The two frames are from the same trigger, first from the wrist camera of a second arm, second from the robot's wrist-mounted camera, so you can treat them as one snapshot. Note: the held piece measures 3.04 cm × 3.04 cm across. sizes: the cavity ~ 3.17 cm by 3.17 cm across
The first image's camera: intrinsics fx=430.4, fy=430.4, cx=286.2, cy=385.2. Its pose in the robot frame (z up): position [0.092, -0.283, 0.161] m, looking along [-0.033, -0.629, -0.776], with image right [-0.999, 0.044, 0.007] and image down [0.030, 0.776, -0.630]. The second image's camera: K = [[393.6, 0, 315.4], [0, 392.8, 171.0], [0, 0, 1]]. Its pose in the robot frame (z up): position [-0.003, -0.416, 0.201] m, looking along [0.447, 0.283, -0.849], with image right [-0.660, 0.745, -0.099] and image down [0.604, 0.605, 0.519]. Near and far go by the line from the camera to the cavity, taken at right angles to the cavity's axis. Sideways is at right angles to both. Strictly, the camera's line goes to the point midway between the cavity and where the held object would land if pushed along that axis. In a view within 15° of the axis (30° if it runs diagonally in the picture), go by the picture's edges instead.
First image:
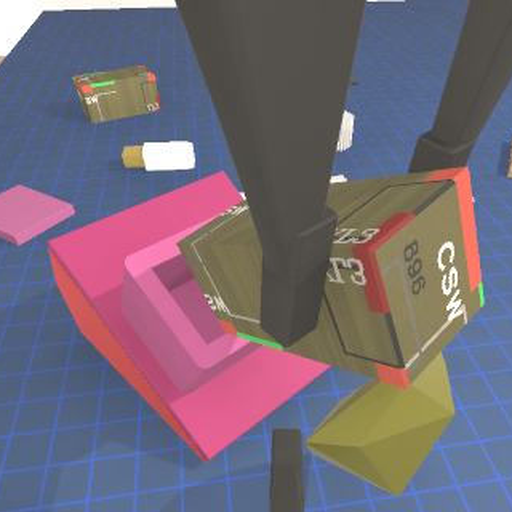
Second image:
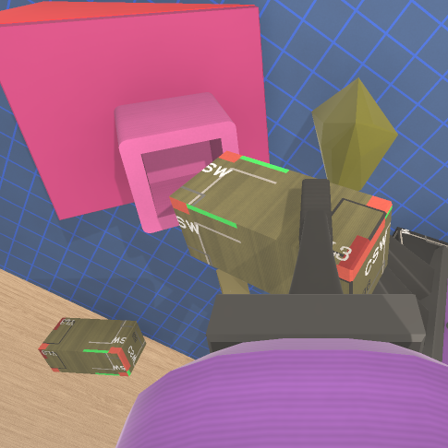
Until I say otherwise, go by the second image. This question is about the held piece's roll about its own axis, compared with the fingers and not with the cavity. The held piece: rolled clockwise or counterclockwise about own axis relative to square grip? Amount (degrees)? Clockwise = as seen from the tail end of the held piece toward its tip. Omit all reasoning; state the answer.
counterclockwise, 7°

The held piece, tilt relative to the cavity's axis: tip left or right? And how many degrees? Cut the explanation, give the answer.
left, 33°

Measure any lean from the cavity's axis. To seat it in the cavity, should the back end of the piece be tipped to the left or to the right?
left

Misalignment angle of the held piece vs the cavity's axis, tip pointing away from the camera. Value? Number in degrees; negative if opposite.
-7

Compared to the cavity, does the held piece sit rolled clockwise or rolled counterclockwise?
counterclockwise

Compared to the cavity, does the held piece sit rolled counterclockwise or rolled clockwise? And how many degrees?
counterclockwise, 7°
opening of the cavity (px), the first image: (216, 286)
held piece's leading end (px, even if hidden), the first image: (238, 264)
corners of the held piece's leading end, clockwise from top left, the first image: (178, 244), (252, 196), (287, 280), (224, 329)
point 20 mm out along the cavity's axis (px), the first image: (231, 257)
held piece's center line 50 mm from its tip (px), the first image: (362, 275)
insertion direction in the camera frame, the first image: [-0.37, 0.24, 0.90]
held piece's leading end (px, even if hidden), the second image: (207, 202)
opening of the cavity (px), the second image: (188, 178)
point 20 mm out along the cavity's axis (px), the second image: (198, 203)
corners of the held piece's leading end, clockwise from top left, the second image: (169, 196), (224, 152), (237, 207), (190, 252)
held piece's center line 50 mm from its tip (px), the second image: (319, 246)
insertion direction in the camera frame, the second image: [-0.44, -0.47, 0.77]
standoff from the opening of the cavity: 0.0209 m
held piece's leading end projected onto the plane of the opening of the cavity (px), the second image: (196, 176)
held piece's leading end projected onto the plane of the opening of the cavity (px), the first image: (222, 293)
